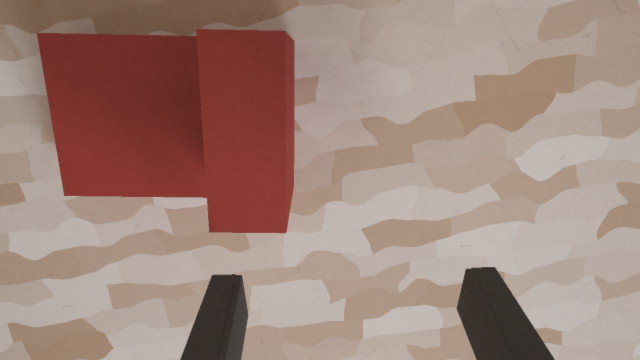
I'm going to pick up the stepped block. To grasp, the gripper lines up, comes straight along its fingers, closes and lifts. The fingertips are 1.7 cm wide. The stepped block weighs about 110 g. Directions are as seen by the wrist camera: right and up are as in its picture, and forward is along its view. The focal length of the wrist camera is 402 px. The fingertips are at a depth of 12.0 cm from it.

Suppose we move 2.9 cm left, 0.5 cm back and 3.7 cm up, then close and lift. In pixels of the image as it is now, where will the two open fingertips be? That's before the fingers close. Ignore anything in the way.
[140, 169] and [364, 163]

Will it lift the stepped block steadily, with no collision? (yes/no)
yes

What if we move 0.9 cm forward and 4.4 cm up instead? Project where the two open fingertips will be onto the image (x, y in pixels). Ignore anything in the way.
[250, 149] and [450, 144]
